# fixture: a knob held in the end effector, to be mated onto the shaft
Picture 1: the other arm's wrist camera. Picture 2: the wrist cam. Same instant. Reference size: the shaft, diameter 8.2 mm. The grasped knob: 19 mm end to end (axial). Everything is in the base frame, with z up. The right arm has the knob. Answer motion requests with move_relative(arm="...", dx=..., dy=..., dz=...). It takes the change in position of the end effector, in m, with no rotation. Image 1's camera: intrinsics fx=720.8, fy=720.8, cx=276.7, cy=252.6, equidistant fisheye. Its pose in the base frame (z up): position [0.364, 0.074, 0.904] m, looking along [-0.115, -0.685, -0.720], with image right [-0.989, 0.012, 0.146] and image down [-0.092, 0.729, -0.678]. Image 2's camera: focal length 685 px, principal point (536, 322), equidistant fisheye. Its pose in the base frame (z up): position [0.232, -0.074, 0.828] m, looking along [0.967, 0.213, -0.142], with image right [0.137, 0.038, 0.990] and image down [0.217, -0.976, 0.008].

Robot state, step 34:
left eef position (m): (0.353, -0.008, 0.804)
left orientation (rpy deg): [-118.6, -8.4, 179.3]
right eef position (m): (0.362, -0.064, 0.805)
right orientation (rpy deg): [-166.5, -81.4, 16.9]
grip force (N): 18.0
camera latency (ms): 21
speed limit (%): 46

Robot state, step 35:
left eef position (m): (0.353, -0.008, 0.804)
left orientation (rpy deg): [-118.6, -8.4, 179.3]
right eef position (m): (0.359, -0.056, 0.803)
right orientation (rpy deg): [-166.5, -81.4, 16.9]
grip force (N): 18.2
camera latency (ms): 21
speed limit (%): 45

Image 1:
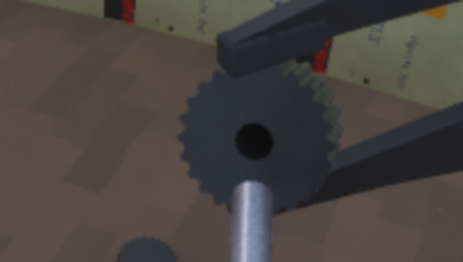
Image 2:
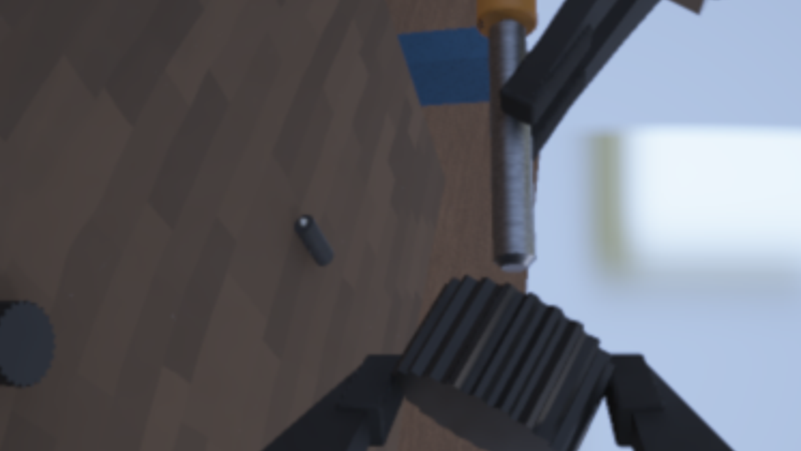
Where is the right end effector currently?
(0.359, -0.056, 0.803)

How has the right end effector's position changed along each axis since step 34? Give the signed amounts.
(-0.003, 0.008, -0.002)
